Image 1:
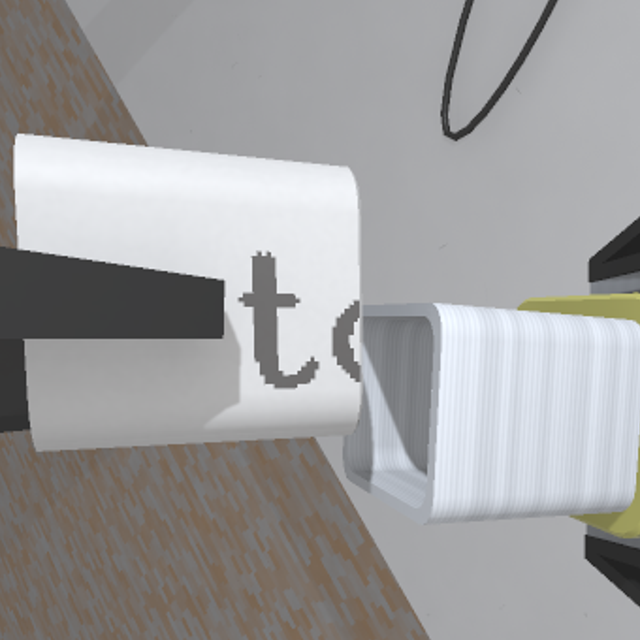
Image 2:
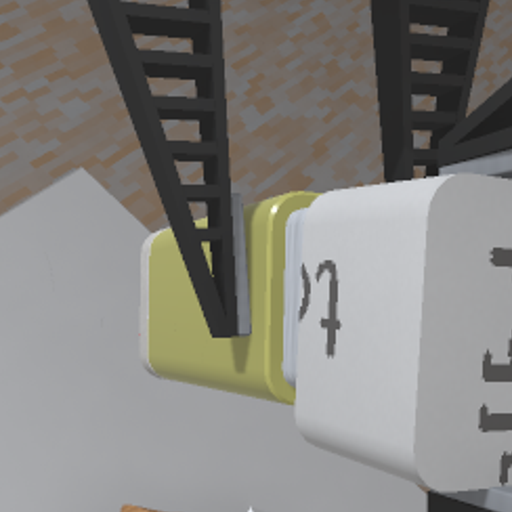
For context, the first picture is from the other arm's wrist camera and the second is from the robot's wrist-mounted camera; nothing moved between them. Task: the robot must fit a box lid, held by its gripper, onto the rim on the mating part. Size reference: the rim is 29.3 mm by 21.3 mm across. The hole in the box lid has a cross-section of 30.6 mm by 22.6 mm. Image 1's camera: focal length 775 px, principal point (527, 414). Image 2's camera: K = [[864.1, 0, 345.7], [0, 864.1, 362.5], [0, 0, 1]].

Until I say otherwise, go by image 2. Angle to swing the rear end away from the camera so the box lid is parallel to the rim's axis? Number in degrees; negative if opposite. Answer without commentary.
-3
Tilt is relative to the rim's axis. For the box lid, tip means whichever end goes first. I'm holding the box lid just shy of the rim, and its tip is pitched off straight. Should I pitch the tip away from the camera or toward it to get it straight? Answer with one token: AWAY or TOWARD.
AWAY
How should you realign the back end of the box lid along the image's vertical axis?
Tilt it up
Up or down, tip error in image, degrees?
Up 3°
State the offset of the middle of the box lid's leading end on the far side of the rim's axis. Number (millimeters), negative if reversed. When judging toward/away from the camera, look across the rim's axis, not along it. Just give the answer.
-10.2
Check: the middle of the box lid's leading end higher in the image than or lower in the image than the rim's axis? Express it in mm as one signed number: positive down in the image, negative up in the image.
3.2
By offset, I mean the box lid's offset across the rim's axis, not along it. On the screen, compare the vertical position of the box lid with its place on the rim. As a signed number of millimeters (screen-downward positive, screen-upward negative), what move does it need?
-3.2 mm
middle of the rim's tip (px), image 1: (384, 403)
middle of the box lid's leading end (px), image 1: (323, 305)
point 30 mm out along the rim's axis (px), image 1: (62, 397)
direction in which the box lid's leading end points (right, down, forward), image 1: [0.89, -0.04, 0.44]
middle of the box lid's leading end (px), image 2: (380, 322)
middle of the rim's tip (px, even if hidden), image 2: (419, 298)
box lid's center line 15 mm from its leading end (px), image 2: (451, 329)
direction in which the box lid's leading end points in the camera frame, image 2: [-0.53, -0.10, 0.84]
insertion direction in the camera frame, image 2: [-0.48, -0.05, 0.88]
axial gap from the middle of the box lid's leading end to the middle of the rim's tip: 6.1 mm
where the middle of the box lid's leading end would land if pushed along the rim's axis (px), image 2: (358, 322)
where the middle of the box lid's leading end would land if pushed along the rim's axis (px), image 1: (377, 310)
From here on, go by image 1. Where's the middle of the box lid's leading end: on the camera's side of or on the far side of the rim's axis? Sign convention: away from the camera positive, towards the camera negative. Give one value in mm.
3.4
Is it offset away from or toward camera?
Away
